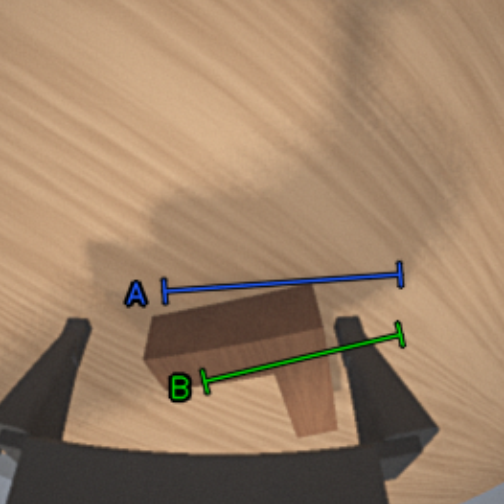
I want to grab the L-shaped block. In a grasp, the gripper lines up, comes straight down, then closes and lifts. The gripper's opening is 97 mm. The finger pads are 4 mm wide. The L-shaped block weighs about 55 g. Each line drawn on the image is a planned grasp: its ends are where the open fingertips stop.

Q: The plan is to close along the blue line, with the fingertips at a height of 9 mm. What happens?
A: The fingers miss it, and close on air.
